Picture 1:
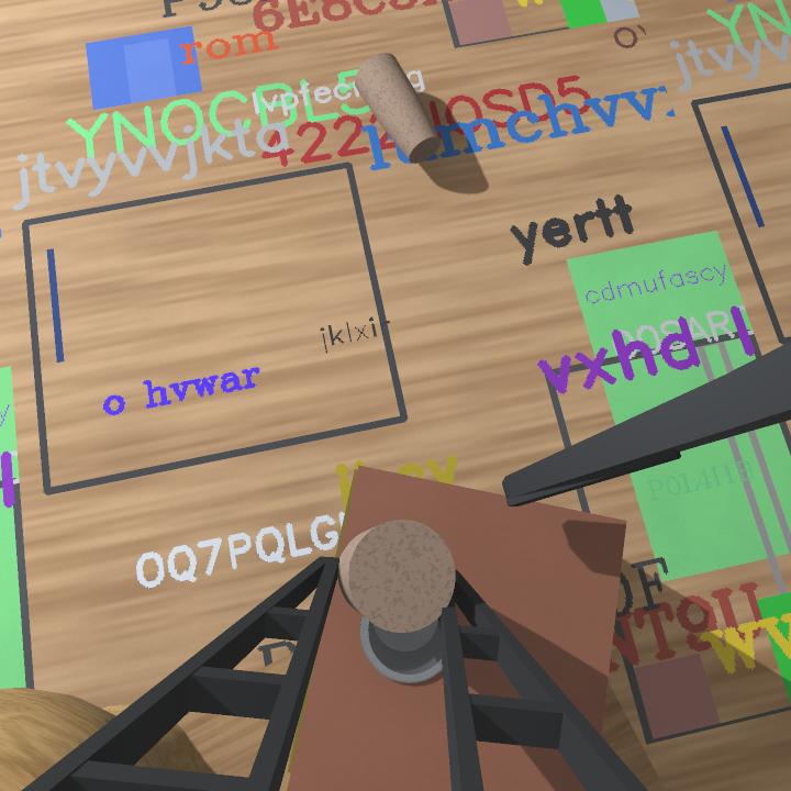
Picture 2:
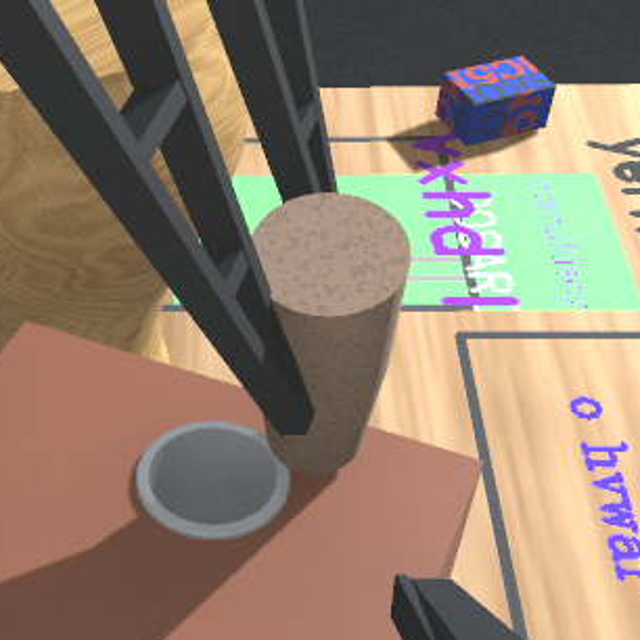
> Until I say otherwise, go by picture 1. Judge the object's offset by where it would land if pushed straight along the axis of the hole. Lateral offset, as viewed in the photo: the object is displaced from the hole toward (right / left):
Left

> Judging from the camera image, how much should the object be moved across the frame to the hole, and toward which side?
11 mm toward the right

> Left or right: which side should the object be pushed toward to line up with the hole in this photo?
right

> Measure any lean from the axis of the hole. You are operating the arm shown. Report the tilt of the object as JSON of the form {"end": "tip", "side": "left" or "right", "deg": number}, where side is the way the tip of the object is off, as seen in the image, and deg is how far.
{"end": "tip", "side": "left", "deg": 11}

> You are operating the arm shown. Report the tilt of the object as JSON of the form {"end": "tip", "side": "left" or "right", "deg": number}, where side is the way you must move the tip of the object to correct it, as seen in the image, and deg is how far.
{"end": "tip", "side": "right", "deg": 11}

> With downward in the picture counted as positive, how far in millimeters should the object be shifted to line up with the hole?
+14 mm

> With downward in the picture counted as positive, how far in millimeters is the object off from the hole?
-14 mm
